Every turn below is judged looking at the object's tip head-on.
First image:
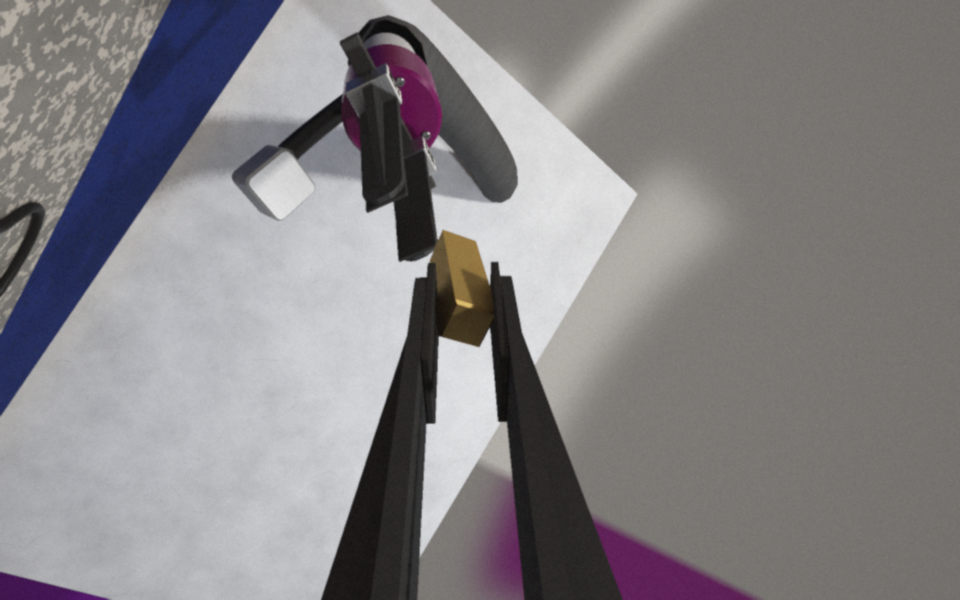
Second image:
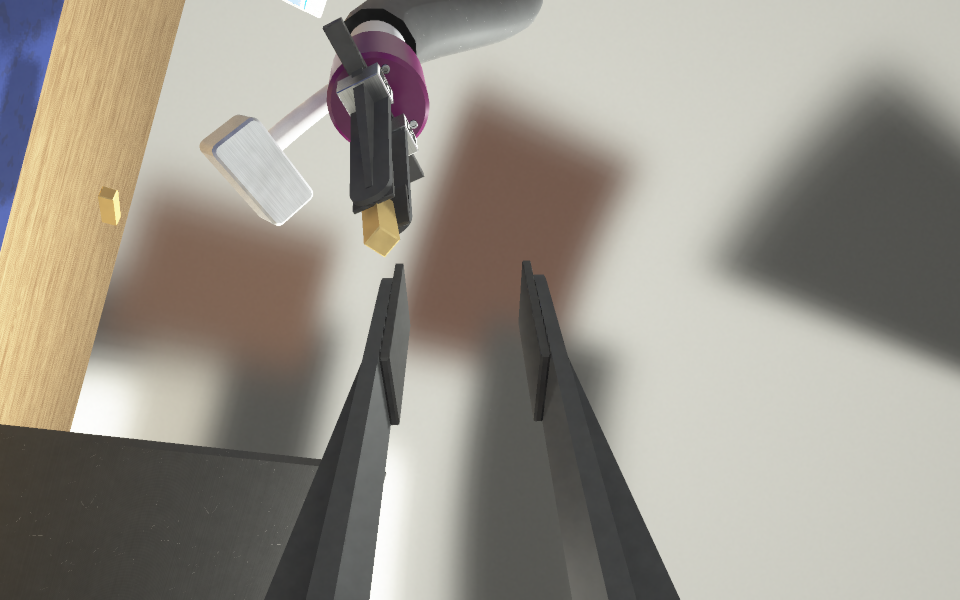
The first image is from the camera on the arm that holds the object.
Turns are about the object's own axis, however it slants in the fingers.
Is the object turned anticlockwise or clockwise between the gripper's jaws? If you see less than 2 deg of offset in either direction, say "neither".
Anticlockwise

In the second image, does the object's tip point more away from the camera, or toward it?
Toward

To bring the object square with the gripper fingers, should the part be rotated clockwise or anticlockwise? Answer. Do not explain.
Clockwise
